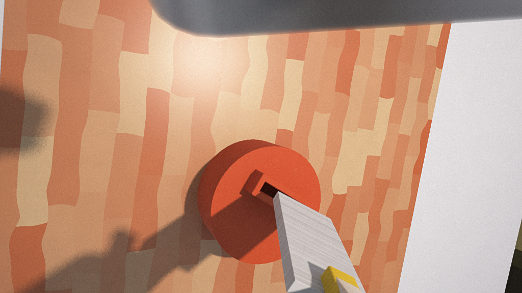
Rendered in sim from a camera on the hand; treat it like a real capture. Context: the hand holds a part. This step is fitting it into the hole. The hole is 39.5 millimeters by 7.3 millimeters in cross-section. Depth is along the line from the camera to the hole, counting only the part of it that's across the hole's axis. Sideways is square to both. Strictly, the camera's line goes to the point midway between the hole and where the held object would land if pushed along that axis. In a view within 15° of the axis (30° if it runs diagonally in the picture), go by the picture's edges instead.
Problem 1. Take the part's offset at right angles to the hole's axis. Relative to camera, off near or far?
Far
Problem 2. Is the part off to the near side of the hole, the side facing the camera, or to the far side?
far
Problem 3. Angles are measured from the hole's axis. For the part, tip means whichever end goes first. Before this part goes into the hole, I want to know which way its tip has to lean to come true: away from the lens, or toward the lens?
Toward the lens
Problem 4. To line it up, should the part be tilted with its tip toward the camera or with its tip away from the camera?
Tilt it 16° with its tip toward the camera.
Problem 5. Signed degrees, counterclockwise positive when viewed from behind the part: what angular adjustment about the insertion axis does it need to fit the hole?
-6
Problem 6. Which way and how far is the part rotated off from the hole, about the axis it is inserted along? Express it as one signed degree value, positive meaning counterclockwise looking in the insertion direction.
+6°
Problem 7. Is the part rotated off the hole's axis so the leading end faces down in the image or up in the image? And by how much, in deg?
Up, 19 degrees
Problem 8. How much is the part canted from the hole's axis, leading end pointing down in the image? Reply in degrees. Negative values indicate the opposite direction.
-19
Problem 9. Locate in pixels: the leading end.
(302,209)
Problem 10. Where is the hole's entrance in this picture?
(284,199)
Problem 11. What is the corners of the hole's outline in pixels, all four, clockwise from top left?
(265,181), (307,207), (302,216), (259,191)
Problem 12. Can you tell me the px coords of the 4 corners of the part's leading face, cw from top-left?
(278,190), (330,218), (325,226), (272,199)
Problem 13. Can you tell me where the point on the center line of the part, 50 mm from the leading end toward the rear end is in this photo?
(317,258)
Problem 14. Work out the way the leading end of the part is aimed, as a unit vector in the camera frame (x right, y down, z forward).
[-0.02, -0.29, 0.96]
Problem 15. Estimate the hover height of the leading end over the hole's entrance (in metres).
0.0186 m
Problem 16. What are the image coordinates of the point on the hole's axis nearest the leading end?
(299,208)
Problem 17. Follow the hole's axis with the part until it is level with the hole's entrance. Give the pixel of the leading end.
(287,200)
